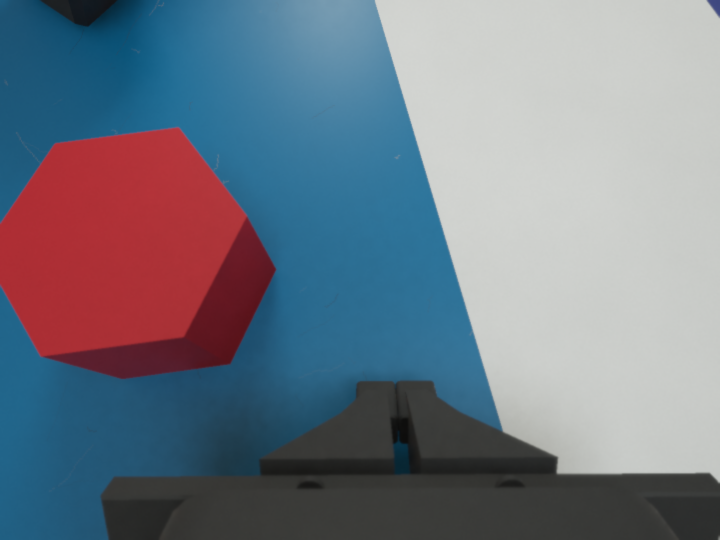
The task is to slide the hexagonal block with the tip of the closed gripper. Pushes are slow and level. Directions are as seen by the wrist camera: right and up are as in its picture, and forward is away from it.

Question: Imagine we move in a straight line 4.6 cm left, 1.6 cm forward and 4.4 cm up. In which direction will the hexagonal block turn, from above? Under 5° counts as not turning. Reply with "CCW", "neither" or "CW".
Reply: CCW
